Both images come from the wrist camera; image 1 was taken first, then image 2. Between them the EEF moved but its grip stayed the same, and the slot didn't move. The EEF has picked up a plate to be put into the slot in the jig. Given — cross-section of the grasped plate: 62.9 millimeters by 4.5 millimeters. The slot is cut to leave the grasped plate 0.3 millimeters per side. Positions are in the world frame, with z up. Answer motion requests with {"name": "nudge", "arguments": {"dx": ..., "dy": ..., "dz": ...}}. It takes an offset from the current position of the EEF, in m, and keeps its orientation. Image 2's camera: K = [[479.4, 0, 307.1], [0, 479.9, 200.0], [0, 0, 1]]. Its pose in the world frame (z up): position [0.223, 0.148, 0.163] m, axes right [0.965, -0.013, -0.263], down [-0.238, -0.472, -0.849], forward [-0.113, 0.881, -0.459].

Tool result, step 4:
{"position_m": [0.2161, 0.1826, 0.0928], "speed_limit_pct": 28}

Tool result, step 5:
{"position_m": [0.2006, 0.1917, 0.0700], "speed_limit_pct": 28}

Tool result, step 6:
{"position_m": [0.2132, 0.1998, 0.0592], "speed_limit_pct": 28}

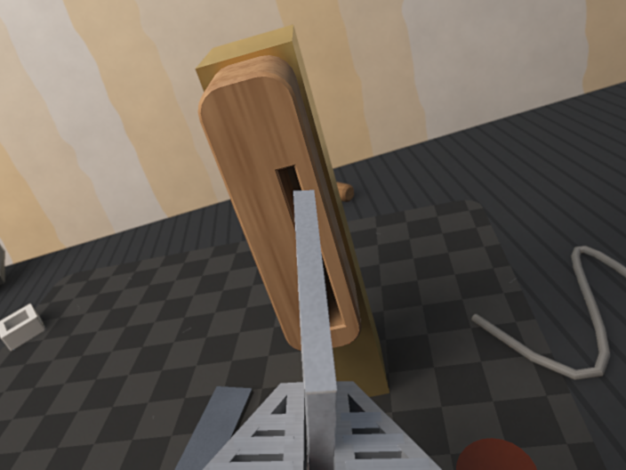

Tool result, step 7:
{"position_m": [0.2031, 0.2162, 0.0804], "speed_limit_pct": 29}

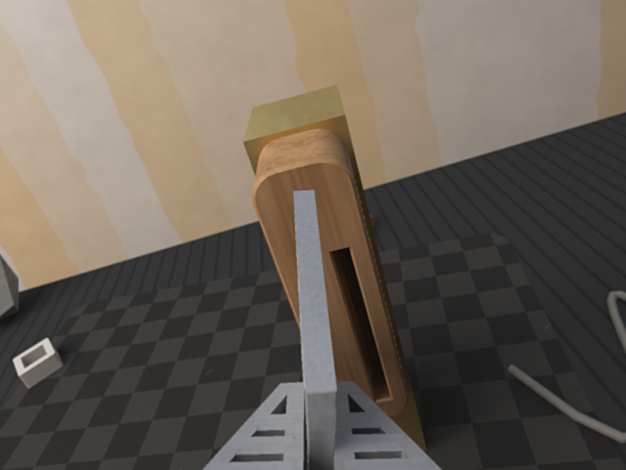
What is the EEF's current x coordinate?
0.2031

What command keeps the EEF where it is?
{"name": "nudge", "arguments": {"dx": 0.0000, "dy": 0.0000, "dz": 0.0000}}

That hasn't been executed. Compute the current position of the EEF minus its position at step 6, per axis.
[-0.0101, 0.0164, 0.0212]

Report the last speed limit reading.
29%
